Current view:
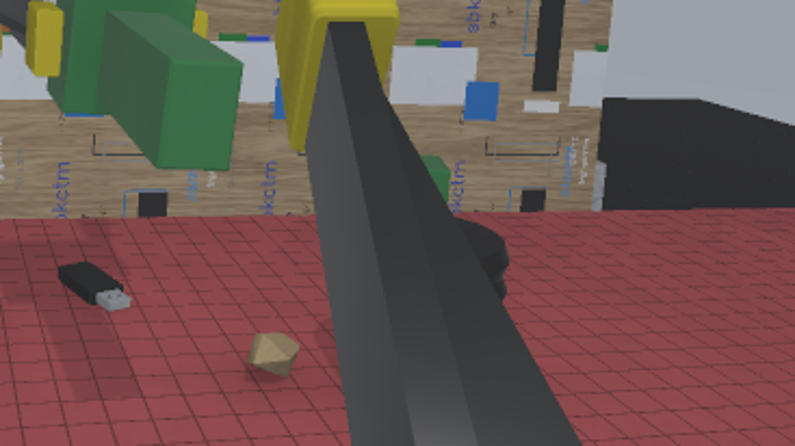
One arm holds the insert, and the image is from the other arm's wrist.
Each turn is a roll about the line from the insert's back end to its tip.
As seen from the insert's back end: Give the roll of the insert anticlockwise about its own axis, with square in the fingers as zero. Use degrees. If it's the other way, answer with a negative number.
3.1
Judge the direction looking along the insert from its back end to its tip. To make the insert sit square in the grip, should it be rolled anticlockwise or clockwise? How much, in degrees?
3.1° clockwise
